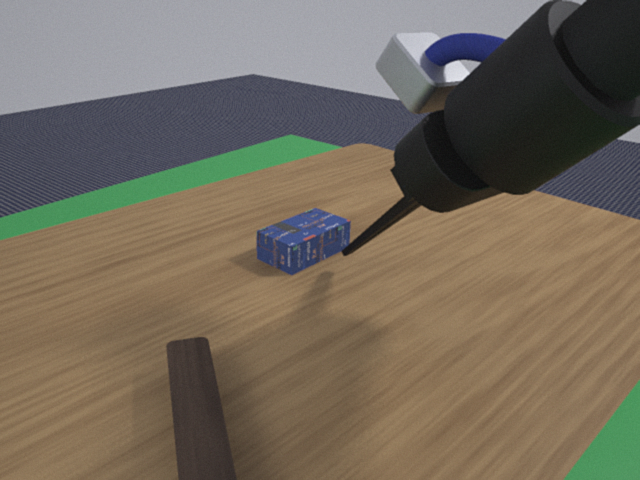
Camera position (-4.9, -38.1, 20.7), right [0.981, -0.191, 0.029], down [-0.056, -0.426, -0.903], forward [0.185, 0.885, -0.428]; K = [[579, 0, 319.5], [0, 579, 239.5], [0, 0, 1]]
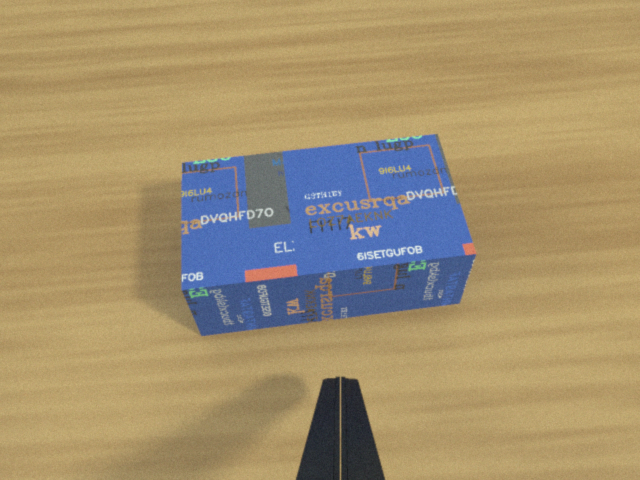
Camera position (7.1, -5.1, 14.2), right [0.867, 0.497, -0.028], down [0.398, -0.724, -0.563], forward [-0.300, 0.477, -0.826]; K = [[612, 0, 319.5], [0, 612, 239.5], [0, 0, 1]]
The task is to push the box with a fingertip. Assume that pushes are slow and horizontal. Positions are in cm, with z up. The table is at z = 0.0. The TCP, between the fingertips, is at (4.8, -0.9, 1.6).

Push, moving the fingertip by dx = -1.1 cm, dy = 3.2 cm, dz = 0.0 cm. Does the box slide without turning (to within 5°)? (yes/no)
no

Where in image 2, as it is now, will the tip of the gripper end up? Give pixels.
(364, 255)

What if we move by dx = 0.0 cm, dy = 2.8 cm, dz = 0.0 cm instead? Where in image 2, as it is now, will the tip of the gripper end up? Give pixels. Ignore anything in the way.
(397, 287)

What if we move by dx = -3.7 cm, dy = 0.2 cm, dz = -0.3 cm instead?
(210, 311)
